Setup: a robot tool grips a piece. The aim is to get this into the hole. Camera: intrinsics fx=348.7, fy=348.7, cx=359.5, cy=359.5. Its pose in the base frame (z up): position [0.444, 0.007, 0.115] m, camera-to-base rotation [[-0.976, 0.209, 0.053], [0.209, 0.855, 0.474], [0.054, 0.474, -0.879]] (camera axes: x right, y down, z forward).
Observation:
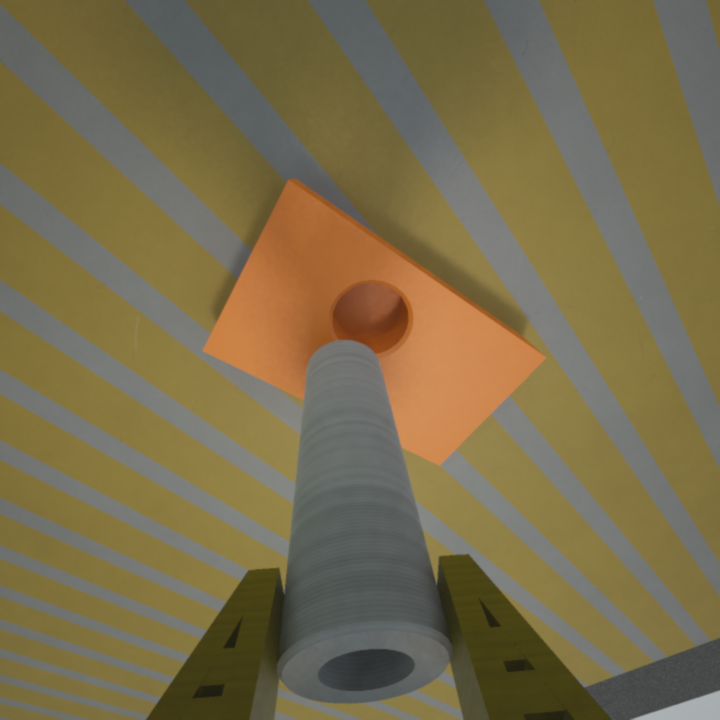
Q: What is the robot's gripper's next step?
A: Shift the piece 9.7 mm right and 13.0 mm towards the camera. Then slide it straight in.
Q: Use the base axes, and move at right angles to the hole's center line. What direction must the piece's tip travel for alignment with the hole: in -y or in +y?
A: -y
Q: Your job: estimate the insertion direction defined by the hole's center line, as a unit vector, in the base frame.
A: [0.00, 0.00, -1.00]
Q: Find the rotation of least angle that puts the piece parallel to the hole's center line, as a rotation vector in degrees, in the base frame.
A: [2, 1, 0]
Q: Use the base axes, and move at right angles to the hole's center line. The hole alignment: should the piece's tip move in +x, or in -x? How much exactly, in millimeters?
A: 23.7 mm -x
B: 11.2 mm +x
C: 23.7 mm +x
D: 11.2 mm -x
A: D
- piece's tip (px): (344, 373)
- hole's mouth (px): (370, 322)
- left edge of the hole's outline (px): (332, 326)
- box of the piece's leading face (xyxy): [306, 340, 381, 403]
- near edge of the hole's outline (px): (367, 284)
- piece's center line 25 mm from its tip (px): (348, 428)
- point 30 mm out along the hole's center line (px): (381, 372)
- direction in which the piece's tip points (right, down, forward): [-0.08, -0.50, 0.86]
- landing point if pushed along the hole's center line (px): (343, 363)
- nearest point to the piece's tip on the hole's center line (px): (372, 330)
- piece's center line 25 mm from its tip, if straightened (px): (345, 426)
